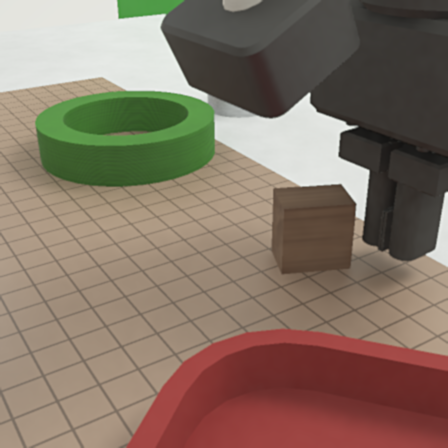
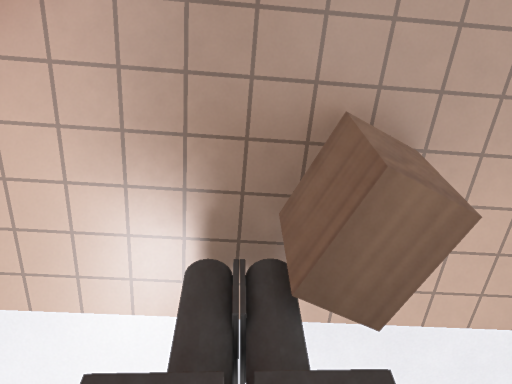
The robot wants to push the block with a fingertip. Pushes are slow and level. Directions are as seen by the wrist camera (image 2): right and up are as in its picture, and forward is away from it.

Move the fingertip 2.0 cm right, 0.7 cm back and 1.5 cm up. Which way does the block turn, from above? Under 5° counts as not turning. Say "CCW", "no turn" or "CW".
no turn

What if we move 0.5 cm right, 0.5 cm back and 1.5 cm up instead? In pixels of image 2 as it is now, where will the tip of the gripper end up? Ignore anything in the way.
(259, 239)

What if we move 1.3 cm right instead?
(292, 296)
